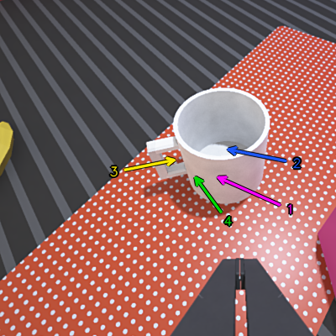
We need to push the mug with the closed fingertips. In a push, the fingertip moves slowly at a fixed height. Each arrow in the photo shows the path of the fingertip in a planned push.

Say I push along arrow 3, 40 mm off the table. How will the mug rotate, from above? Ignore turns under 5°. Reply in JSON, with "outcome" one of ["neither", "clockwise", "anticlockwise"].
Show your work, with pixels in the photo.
The push goes from (125, 169) to (174, 160).
In the photo, it goes mostly right.
The center of mass is at (219, 153).
The push's line passes through the center of mass.
Pushing right, through the center of mass, slides it with almost no turn.
Answer: {"outcome": "neither"}
